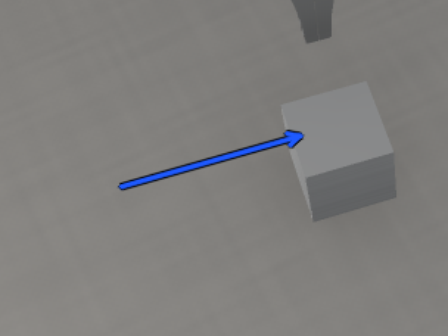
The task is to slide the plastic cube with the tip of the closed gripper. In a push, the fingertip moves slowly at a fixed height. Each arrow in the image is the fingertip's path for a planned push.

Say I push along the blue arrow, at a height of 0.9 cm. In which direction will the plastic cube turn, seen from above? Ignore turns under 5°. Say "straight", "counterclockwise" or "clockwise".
clockwise
